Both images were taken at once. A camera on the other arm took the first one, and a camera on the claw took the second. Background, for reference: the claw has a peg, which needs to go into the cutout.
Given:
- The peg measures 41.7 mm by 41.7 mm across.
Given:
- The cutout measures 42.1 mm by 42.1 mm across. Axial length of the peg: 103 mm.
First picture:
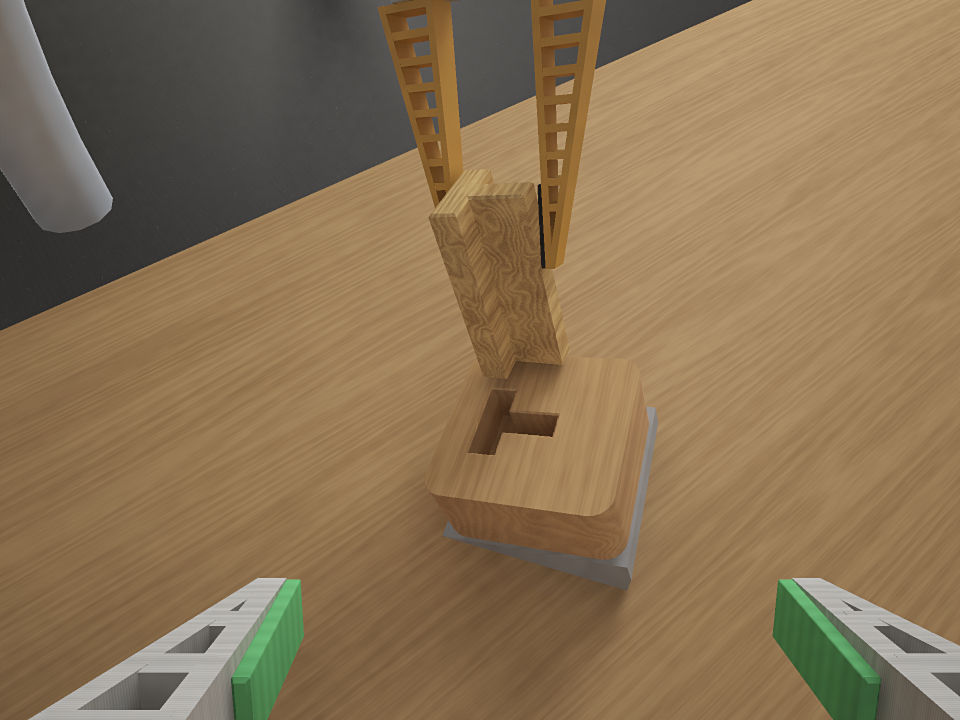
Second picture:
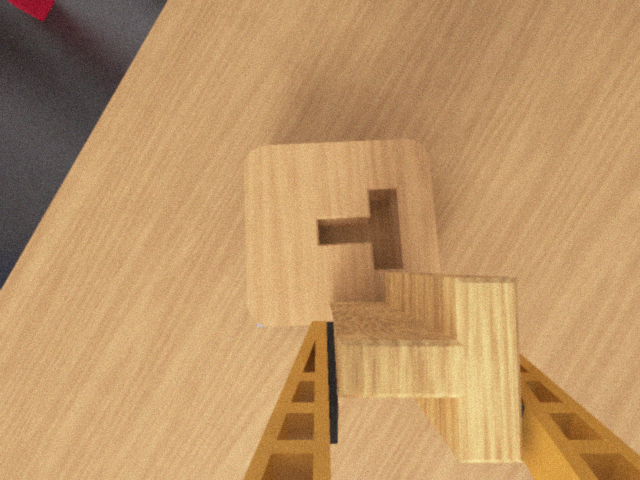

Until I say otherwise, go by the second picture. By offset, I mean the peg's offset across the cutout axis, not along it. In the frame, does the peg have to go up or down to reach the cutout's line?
It has to go up in the frame.
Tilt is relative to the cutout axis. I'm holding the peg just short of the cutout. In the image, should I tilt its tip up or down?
Down
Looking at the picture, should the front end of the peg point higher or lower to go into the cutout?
lower
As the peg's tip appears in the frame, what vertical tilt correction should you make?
Tip tilted down
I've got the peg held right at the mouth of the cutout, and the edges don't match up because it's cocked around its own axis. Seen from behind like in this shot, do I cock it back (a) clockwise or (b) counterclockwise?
b
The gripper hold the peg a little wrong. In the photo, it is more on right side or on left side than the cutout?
Right side
